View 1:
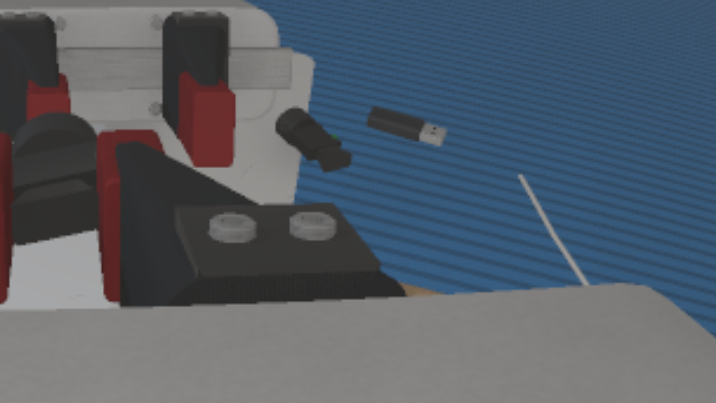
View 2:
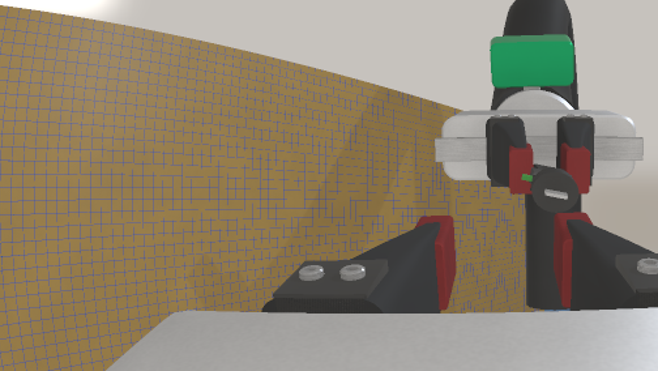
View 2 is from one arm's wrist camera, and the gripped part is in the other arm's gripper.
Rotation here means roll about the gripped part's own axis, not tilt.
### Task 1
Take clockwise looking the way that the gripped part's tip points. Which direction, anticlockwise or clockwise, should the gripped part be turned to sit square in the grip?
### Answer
clockwise

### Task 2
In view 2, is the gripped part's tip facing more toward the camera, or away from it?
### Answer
toward

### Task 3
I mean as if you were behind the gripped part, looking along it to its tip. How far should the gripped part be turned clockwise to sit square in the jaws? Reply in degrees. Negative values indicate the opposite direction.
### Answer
11.3
